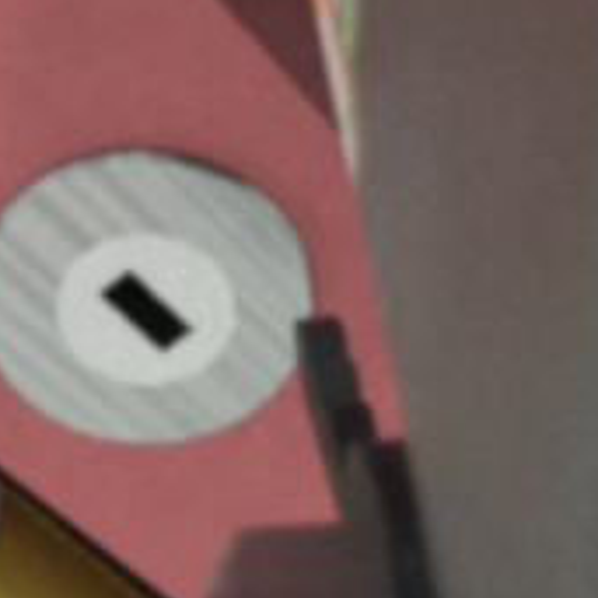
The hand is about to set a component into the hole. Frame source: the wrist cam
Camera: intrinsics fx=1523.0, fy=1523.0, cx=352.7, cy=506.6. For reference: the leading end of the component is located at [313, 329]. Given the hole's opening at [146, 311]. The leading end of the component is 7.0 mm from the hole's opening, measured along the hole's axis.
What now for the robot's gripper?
Swing the component's tail end 4 degrees left and 4 degrees away from the camera, pivoting on its tip. Turn it 37 degrees counterclockwise, as seen from its tail end. Shift the component 11.0 mm left and 2.4 mm away from the camera. Then push it straight in.
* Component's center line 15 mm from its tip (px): [354, 456]
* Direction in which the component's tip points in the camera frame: [-0.18, -0.57, 0.80]
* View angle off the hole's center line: 32 degrees
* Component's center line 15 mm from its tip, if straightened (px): [334, 473]
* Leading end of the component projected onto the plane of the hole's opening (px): [305, 272]
